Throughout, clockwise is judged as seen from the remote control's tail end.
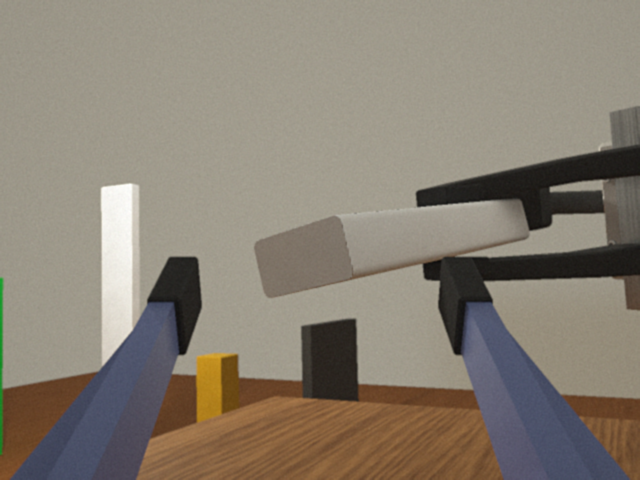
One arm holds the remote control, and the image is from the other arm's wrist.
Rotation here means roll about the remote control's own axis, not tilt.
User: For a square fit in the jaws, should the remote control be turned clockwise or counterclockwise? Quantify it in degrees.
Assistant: 10 degrees counterclockwise
